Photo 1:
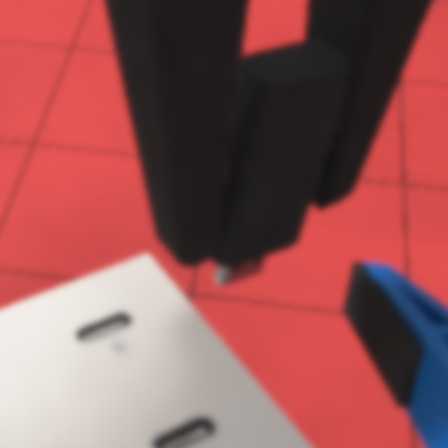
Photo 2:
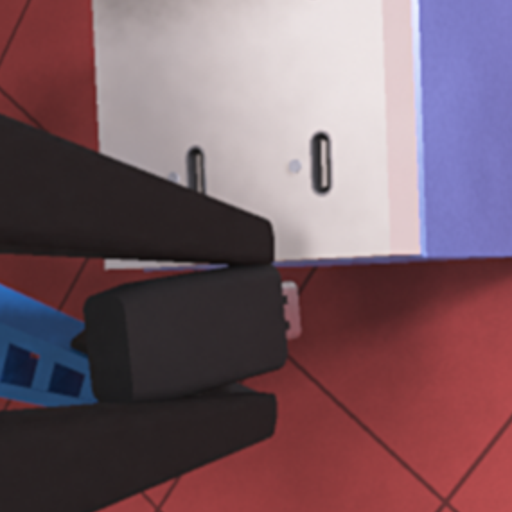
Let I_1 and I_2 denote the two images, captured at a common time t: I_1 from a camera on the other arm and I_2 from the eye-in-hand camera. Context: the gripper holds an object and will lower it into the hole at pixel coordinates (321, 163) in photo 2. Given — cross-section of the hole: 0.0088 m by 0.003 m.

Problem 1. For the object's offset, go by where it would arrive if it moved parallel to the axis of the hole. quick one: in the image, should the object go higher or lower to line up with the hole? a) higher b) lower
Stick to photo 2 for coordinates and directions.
a

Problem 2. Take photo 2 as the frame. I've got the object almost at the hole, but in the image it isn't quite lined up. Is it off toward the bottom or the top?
bottom

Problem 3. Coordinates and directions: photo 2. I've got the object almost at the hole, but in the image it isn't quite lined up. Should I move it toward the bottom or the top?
top

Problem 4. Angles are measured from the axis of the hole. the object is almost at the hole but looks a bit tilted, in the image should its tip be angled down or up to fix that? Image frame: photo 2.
its tip should be angled down.

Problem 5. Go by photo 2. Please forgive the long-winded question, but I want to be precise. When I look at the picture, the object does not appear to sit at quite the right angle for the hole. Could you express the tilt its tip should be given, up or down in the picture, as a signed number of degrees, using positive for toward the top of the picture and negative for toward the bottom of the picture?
-5°

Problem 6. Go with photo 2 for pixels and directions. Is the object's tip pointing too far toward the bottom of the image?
No

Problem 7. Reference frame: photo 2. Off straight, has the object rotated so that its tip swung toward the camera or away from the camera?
Toward the camera

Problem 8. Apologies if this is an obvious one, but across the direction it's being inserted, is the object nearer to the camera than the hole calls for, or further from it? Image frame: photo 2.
further

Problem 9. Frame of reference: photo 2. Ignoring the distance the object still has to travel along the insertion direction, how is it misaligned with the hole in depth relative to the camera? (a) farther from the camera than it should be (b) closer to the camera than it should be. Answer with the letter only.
a
